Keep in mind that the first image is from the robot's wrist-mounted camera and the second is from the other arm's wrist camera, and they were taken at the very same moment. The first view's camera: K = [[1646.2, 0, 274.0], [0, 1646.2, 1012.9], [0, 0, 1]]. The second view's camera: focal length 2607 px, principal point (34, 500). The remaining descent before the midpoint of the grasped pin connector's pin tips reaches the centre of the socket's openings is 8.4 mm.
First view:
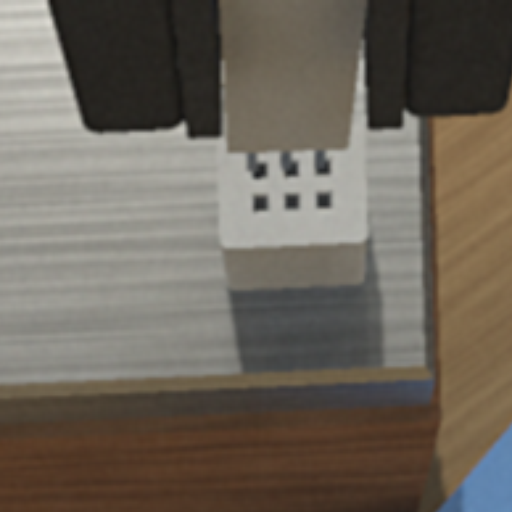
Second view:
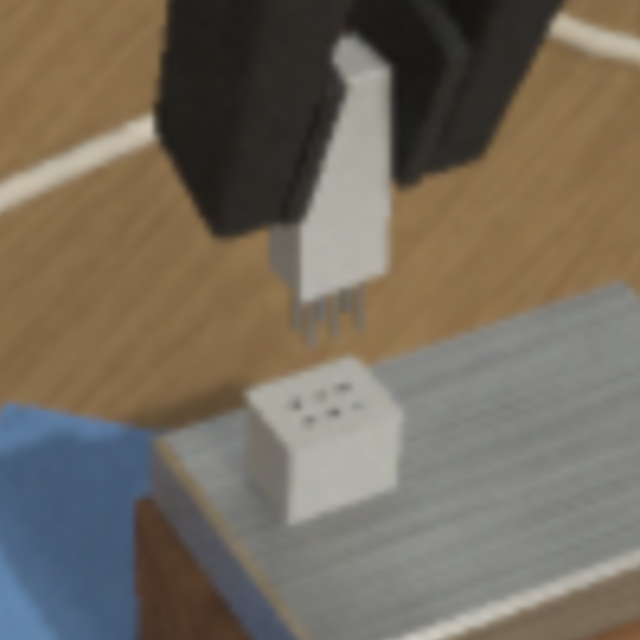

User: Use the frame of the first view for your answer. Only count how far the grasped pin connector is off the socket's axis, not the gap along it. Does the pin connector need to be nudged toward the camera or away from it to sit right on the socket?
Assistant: Away from it
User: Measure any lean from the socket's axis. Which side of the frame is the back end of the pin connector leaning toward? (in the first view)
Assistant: Right
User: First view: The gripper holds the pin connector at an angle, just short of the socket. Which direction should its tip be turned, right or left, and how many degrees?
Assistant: Right, 2 degrees
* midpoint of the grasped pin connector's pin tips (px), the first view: (284, 147)
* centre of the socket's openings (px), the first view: (292, 185)
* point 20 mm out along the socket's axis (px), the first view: (286, 58)
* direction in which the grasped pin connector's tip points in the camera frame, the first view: [-0.01, -0.10, 1.00]
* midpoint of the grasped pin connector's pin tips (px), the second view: (327, 327)
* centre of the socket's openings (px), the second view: (323, 403)
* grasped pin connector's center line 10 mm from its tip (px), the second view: (328, 239)
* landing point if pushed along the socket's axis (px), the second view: (323, 397)
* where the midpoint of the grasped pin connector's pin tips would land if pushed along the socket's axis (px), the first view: (287, 195)
